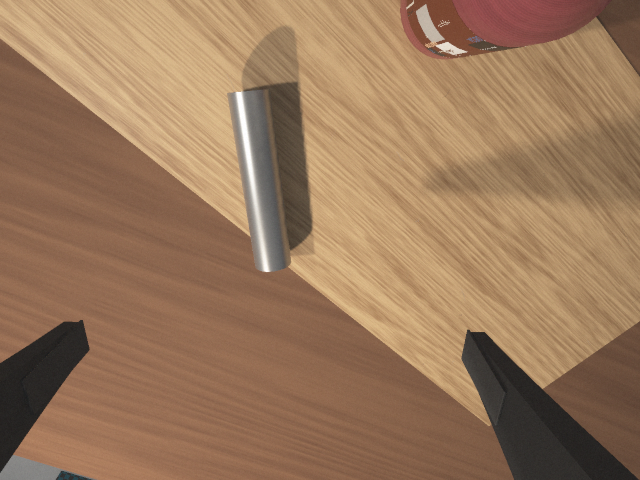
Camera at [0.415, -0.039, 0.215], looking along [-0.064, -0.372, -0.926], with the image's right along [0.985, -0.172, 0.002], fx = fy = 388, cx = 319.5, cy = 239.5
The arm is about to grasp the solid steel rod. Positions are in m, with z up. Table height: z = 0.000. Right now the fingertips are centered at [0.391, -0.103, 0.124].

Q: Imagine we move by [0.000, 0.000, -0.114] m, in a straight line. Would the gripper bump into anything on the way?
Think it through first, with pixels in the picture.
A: Path of the gripper's tip: [276, 339] to [297, 213]
Height above the table: 0.124 m to 0.010 m
Nothing is in the way.
Answer: No
